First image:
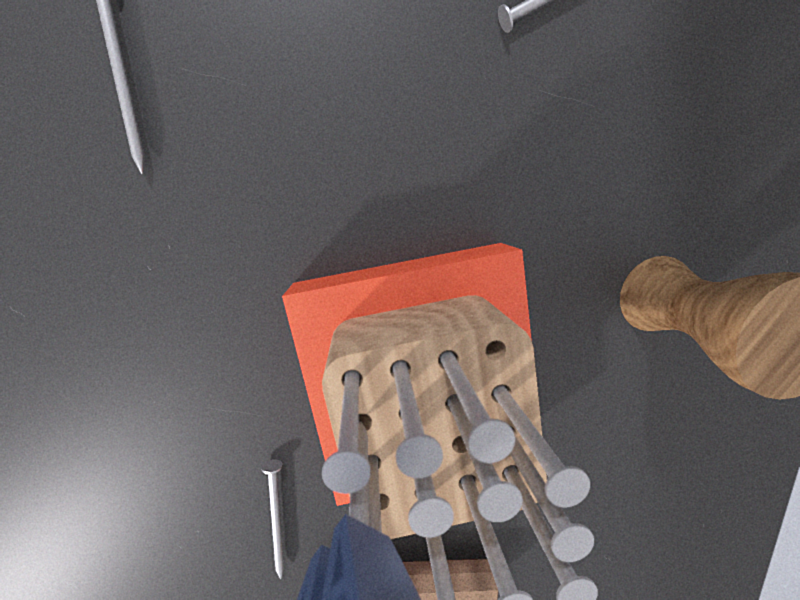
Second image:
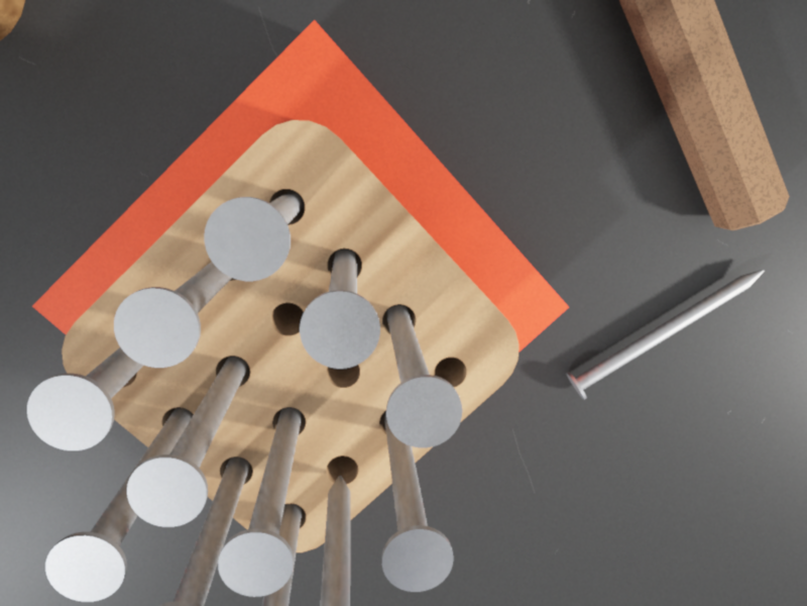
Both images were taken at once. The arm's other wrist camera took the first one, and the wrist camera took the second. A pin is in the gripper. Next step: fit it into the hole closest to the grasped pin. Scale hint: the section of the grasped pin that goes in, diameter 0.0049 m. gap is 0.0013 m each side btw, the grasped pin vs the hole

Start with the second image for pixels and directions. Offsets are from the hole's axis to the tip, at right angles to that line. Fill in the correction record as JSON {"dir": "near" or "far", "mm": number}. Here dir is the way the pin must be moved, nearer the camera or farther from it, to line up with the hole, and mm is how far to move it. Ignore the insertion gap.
{"dir": "near", "mm": 1}

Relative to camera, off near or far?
Far
